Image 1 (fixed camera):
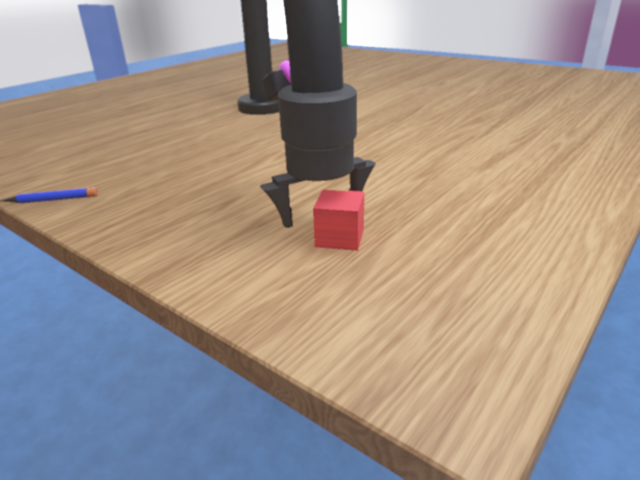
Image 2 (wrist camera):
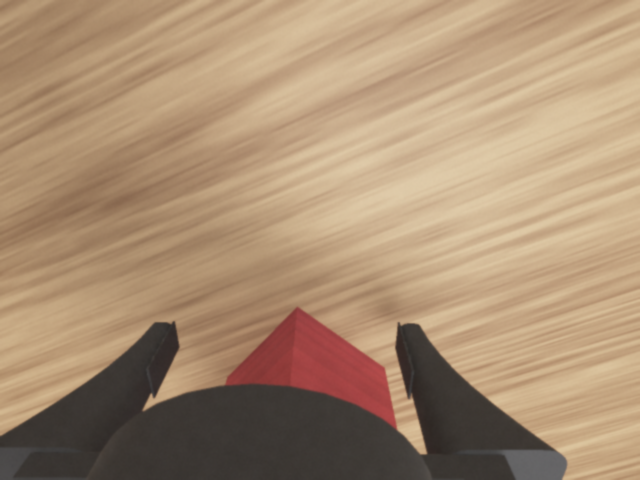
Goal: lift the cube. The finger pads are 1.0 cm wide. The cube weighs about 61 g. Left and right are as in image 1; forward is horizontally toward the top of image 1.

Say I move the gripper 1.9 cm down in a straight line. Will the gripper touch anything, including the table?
Yes
